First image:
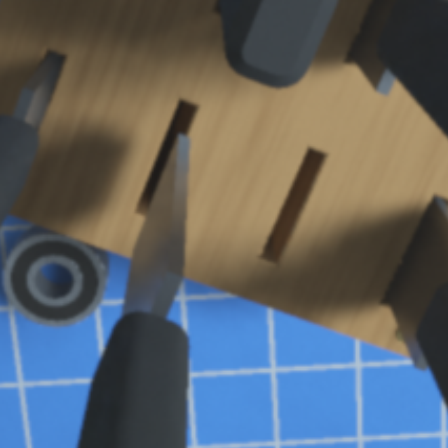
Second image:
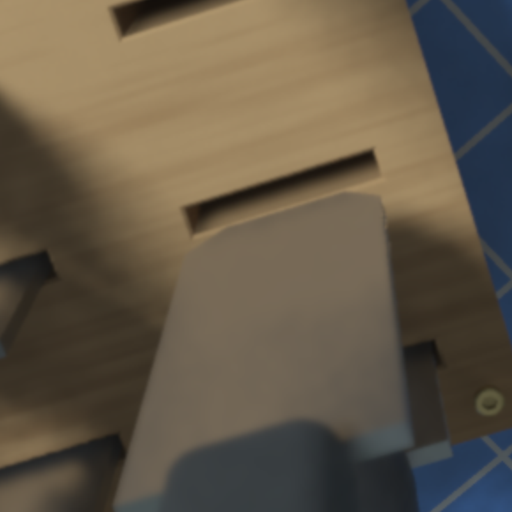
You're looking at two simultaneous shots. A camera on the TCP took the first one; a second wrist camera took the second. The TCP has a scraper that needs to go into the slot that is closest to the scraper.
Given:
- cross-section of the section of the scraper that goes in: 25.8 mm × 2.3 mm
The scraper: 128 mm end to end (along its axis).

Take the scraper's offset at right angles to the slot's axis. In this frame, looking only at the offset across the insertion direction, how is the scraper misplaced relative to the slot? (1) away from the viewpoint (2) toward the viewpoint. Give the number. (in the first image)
1
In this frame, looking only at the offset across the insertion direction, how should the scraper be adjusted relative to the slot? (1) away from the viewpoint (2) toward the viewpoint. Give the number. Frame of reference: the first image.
2
